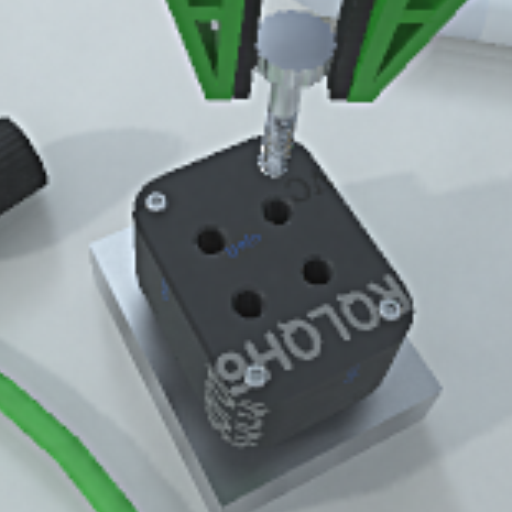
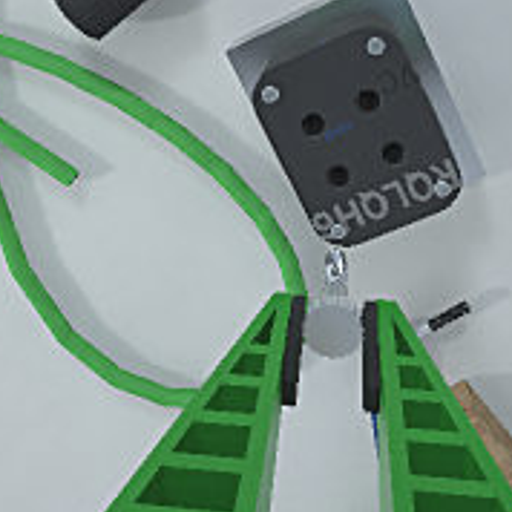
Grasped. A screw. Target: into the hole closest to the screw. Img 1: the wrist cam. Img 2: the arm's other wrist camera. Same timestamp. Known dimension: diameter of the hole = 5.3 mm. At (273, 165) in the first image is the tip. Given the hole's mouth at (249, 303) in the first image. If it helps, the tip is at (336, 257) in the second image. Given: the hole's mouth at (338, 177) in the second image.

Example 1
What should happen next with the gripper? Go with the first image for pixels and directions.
It's lined up and straight, so push it straight in.

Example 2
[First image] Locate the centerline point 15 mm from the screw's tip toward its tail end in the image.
(284, 97)

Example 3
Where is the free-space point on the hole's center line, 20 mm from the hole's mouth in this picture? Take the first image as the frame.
(258, 247)

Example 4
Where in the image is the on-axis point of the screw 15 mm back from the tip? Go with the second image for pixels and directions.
(334, 297)

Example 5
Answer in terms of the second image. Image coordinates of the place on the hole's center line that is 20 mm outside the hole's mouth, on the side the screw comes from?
(337, 209)

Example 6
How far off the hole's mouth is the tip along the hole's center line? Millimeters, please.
43.2 mm

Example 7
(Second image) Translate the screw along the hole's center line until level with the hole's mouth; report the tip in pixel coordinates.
(339, 177)

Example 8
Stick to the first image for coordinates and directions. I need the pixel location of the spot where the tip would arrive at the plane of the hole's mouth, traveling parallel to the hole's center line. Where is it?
(249, 303)

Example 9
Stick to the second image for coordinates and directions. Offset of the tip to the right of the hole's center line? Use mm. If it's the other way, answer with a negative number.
0.1

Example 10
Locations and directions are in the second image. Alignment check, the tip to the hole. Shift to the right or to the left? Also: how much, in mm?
left, 0.1 mm
